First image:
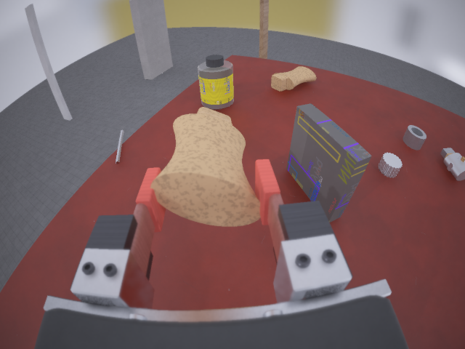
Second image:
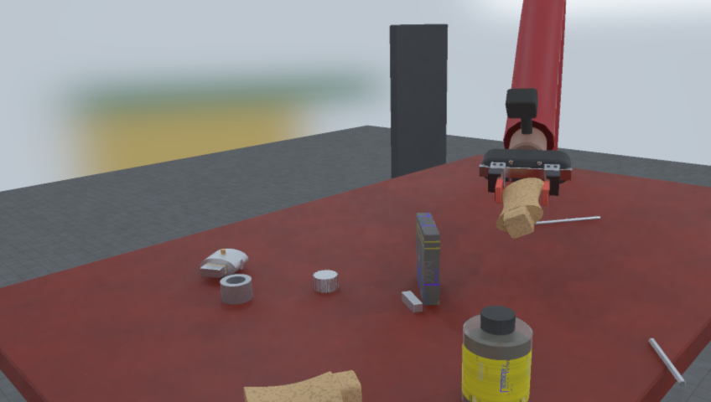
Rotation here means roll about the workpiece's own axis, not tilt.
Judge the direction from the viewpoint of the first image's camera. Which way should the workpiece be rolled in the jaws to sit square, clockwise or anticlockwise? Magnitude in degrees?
anticlockwise, 26°
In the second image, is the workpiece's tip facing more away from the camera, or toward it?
toward
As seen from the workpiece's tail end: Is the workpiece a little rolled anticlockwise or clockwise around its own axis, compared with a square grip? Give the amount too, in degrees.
clockwise, 26°
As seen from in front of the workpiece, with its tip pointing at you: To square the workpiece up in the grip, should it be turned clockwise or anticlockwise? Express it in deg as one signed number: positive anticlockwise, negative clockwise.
-26
